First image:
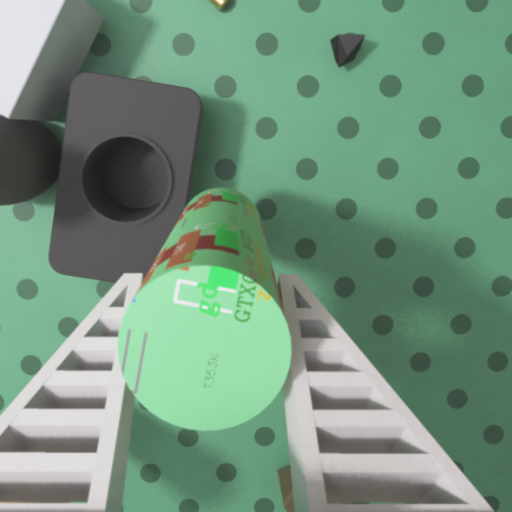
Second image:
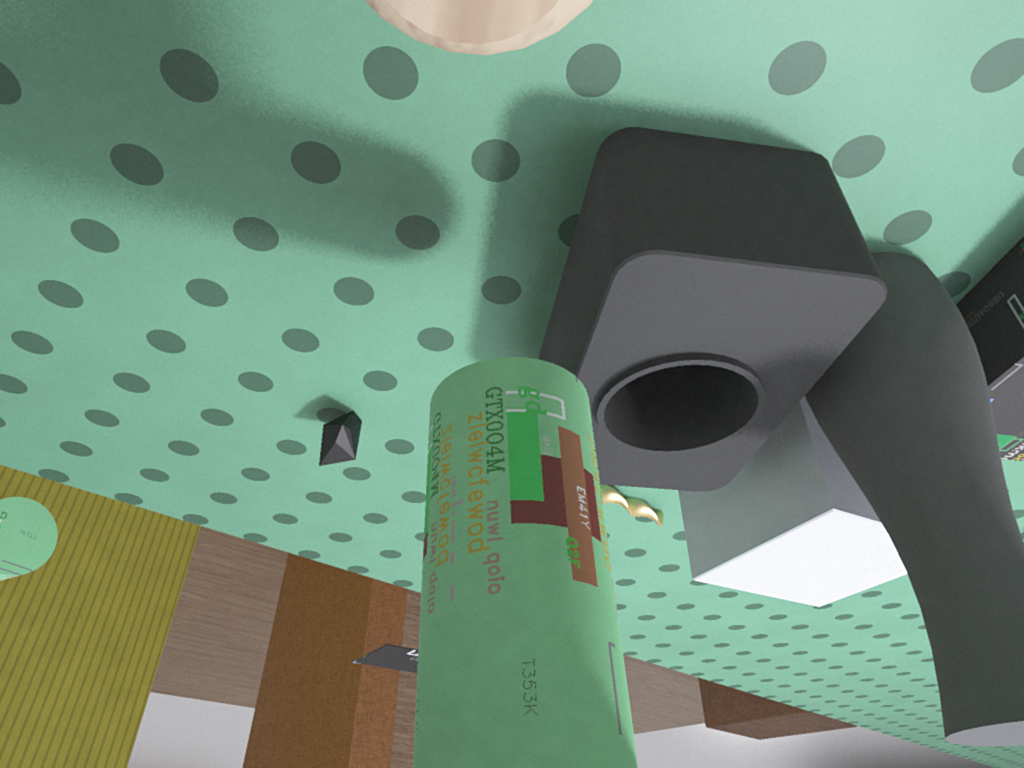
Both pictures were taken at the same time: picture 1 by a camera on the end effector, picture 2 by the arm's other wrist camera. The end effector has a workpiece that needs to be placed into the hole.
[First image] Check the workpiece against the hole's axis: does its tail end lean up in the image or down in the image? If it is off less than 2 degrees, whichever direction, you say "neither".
neither
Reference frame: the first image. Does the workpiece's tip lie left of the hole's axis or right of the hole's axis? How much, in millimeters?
right, 38.2 mm
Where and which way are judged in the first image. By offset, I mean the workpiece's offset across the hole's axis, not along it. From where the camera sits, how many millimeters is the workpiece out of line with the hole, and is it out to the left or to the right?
38.2 mm, to the right
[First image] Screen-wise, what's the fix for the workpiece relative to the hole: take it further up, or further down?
Take it further up on the screen.
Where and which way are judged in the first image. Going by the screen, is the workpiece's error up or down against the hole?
The error is down on the screen.
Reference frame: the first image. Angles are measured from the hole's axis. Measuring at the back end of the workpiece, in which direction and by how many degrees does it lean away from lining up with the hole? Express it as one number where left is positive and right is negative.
+2°
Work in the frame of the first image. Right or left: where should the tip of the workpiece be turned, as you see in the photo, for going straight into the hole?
left
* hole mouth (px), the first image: [125, 179]
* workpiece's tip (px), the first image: [221, 227]
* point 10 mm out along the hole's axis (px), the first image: [120, 182]
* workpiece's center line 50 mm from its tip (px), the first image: [215, 265]
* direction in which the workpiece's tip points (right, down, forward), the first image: [0.03, -0.13, 0.99]
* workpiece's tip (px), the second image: [509, 408]
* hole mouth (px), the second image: [679, 411]
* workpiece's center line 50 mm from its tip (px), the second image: [521, 676]
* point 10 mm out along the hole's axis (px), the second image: [686, 449]
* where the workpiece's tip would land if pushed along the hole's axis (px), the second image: [510, 364]
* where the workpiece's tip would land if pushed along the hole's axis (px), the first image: [220, 222]
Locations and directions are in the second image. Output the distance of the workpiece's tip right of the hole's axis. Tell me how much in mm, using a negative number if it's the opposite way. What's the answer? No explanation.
-35.3
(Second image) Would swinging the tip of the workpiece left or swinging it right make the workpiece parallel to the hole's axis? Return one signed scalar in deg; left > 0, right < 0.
-3
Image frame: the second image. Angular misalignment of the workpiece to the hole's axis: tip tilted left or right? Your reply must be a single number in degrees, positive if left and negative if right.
+3
